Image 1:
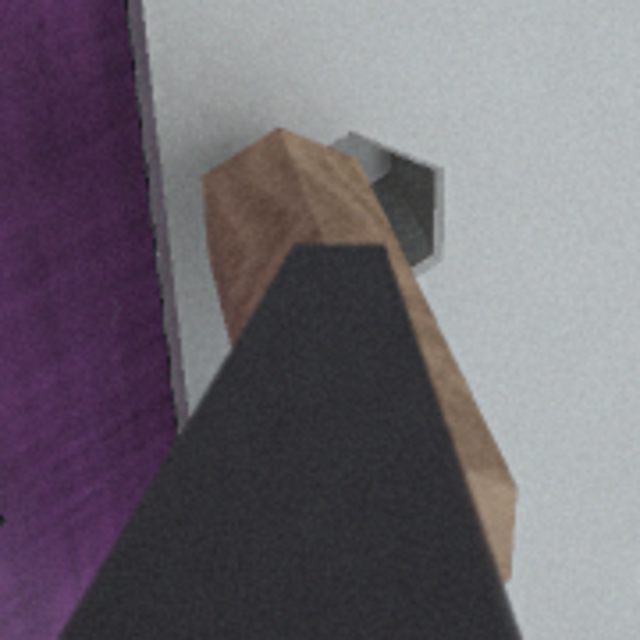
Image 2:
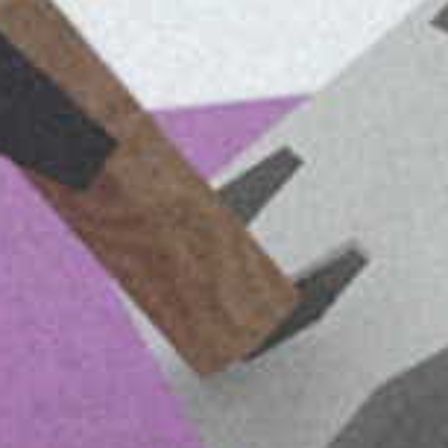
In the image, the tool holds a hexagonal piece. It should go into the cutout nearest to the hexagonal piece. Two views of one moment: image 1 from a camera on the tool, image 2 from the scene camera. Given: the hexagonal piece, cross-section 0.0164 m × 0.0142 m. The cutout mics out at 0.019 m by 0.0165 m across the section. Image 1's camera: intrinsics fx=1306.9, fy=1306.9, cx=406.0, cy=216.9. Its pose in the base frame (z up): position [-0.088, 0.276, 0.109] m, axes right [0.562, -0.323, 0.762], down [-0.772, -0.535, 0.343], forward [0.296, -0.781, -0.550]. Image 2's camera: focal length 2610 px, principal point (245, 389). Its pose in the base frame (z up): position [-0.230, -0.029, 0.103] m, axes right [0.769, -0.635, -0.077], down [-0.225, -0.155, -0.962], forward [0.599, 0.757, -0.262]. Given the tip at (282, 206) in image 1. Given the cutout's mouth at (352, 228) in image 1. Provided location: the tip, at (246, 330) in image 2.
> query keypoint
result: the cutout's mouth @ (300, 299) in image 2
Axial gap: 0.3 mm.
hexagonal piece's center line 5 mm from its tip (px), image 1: (292, 234)
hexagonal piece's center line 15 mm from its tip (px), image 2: (158, 227)
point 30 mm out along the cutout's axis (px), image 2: (121, 87)
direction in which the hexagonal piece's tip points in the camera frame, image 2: [0.63, 0.73, 0.28]
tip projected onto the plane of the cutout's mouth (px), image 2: (248, 331)
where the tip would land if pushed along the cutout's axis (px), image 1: (281, 205)
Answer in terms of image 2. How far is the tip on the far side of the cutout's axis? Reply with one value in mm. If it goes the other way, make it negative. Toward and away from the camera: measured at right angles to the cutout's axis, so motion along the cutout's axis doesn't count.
+3.6
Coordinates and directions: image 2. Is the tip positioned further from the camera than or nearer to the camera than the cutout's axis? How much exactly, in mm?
3.6 mm further
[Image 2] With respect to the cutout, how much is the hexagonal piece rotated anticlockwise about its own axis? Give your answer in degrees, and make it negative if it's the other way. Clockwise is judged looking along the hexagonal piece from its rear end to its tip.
-1
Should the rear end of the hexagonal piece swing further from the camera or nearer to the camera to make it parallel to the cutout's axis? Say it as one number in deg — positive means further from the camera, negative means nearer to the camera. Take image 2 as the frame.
-1
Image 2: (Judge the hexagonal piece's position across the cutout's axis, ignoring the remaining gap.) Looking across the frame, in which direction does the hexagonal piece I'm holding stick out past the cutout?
To the left.
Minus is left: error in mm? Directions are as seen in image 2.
-6.6 mm
